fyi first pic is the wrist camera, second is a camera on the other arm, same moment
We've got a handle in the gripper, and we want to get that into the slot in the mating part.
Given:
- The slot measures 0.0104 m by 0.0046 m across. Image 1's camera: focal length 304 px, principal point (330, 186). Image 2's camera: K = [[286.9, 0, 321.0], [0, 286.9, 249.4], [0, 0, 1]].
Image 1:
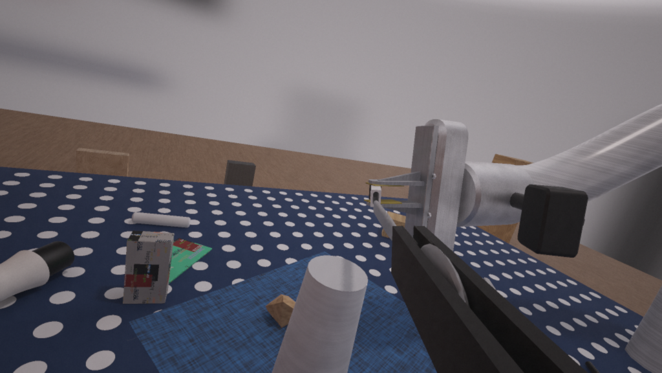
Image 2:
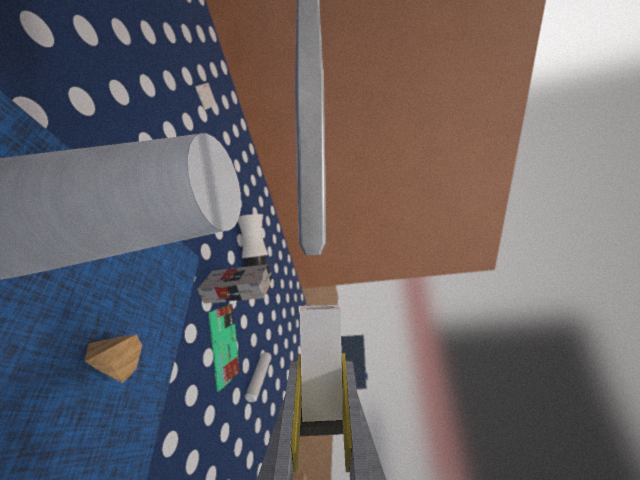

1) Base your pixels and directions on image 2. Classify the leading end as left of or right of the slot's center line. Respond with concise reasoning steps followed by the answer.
Leading end at (312, 254), slot at (319, 307)
Gap along the axis ≈ 18.0 mm
Pushed straight in, it lands at (313, 307)
Its miss has a component of 5.8 px left
Scale that way ≈ 2.97 px/mm
Offset = 5.8 / 2.97 = 2.0 mm
Final answer: left
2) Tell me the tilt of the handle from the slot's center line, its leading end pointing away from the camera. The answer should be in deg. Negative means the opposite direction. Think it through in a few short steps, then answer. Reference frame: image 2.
If it were straight, the handle would be seen about 89° from end-on
It's seen about 81° from end-on
Its tail end leans 89 - 81 = 8° towards the camera, so its leading end points away from the camera
Final answer: 8
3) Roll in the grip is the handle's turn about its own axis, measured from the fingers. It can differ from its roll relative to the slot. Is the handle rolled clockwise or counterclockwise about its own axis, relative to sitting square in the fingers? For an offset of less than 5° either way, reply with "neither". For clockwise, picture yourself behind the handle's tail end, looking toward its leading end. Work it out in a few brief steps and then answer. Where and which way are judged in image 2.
Across its leading end, its midline runs from (304, 254) to (320, 254)
Square in the fingers, that would run from (304, 254) to (320, 254)
So it's rolled about 0°
Final answer: neither
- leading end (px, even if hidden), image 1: (375, 205)
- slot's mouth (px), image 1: (375, 198)
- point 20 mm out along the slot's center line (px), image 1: (376, 203)
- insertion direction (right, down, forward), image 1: [0.13, -0.14, 0.98]
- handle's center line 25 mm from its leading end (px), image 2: (311, 178)
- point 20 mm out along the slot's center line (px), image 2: (318, 248)
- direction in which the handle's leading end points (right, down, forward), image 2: [0.01, 0.99, 0.13]
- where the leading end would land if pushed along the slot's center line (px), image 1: (374, 200)
